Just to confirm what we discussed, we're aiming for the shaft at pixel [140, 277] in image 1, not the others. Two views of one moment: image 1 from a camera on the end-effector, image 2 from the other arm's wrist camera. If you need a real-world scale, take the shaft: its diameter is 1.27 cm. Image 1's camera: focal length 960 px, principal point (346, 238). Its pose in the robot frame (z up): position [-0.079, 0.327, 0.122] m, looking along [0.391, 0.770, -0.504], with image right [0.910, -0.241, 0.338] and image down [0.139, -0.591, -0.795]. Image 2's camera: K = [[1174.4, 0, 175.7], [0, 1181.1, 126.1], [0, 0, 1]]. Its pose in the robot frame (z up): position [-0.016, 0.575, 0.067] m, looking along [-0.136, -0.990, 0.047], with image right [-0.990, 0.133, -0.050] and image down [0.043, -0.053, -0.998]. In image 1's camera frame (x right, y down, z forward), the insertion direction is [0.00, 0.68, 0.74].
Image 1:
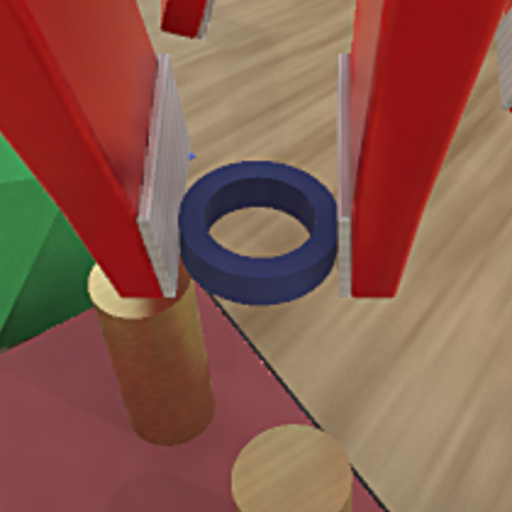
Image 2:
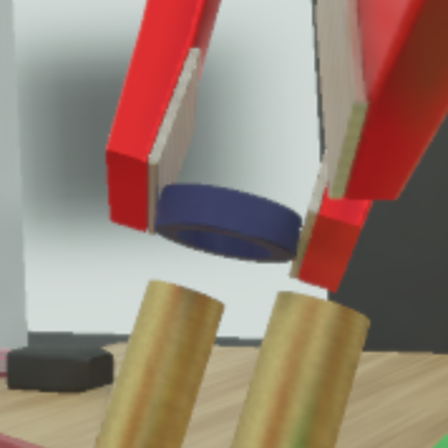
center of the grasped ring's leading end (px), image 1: (259, 245)
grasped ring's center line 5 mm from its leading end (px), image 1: (260, 217)
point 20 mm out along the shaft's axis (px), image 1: (111, 159)
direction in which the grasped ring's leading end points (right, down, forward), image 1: [-0.10, 0.67, 0.73]
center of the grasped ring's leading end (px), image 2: (223, 244)
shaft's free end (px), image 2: (323, 307)
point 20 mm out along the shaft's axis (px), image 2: (363, 166)
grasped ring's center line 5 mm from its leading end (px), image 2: (231, 208)
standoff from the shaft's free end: 3.6 mm
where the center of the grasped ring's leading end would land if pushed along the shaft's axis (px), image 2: (215, 270)
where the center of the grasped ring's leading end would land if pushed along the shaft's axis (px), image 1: (260, 264)

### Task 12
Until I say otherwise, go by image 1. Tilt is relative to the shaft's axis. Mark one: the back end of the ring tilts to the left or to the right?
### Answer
right

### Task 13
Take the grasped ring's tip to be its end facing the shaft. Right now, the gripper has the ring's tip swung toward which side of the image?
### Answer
Left
